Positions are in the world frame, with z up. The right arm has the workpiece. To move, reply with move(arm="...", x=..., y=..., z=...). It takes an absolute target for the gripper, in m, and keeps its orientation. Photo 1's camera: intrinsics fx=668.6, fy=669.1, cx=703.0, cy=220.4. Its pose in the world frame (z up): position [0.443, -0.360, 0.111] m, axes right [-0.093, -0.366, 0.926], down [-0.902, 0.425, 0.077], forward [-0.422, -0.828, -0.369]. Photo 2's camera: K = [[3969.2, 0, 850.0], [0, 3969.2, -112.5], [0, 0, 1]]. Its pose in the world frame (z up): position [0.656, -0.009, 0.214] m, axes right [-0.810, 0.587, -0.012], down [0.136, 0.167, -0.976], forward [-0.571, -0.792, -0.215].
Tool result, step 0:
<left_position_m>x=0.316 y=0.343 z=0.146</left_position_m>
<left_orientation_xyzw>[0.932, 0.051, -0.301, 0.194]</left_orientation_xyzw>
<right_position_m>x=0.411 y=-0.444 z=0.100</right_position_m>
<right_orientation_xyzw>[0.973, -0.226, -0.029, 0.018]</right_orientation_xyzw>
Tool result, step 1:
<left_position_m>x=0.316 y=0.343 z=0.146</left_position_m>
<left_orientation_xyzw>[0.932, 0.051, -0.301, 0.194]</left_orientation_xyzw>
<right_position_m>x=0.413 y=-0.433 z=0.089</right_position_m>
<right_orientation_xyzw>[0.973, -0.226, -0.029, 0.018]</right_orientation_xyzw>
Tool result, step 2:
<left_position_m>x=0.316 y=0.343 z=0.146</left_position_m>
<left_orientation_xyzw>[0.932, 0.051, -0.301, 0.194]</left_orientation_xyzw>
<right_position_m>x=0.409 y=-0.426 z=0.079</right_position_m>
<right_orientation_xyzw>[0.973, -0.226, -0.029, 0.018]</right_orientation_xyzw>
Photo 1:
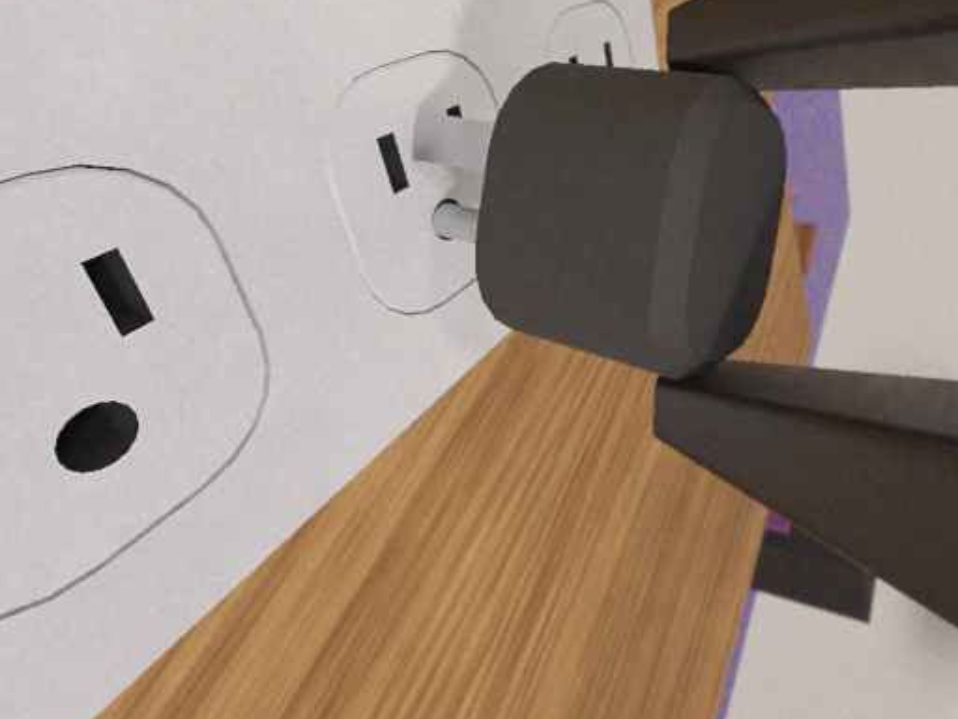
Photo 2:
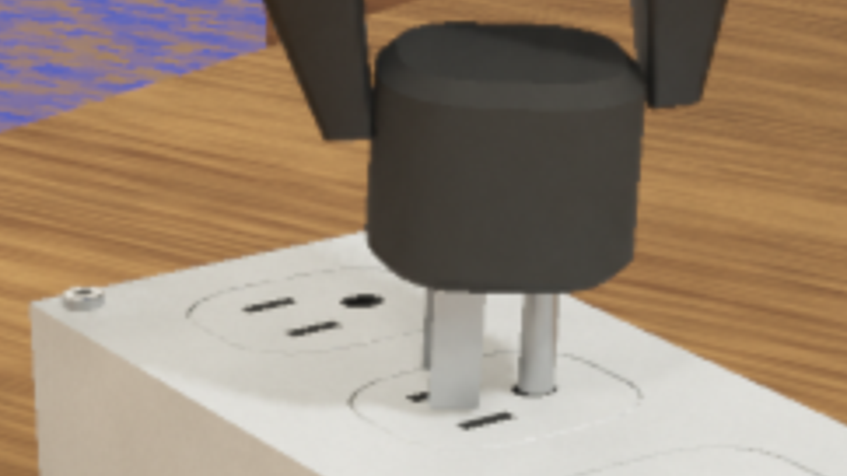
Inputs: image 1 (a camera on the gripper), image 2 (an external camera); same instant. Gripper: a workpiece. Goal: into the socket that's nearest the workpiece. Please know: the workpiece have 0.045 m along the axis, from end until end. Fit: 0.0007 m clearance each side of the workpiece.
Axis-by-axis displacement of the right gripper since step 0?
x=-0.002 y=0.018 z=-0.021
